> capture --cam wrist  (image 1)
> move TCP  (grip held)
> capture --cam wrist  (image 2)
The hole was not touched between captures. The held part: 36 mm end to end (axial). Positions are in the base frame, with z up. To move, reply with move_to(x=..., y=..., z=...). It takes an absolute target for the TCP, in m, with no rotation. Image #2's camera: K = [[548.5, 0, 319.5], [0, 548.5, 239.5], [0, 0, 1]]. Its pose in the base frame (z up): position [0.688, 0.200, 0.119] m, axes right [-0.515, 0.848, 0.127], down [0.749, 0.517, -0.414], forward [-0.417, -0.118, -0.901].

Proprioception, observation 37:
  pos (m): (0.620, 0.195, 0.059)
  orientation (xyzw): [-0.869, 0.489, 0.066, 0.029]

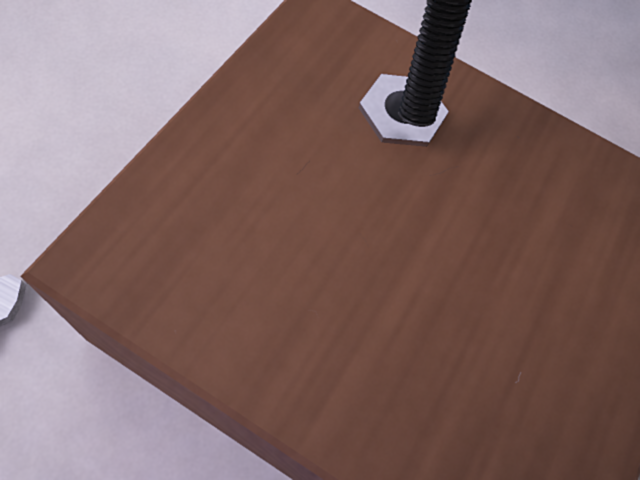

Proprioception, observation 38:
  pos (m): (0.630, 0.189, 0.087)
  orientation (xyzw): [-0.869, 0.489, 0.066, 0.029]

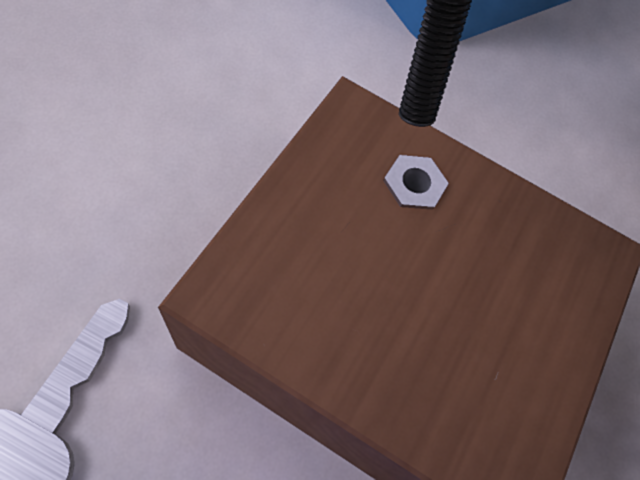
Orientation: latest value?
[-0.869, 0.489, 0.066, 0.029]

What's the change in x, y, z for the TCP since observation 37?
(0.010, -0.006, 0.028)

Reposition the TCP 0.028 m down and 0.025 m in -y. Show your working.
Now at (0.630, 0.189, 0.087)
Move by (0.000, -0.025, -0.028)
x: 0.630 + 0.000 = 0.630
y: 0.189 - 0.025 = 0.164
z: 0.087 - 0.028 = 0.059
Answer: move_to(x=0.630, y=0.164, z=0.059)
